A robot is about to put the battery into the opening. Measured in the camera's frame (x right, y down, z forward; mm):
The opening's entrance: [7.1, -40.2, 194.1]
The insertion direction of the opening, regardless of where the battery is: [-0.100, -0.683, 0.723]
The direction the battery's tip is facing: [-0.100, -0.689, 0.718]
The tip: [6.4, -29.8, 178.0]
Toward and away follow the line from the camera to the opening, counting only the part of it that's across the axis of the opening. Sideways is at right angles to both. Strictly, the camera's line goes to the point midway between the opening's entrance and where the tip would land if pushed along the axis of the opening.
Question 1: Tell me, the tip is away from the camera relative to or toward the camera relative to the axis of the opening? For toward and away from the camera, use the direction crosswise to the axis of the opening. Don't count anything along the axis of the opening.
Toward
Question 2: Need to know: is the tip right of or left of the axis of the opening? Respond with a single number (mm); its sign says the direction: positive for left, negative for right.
2
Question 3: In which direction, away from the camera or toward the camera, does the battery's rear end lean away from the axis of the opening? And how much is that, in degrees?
0 degrees
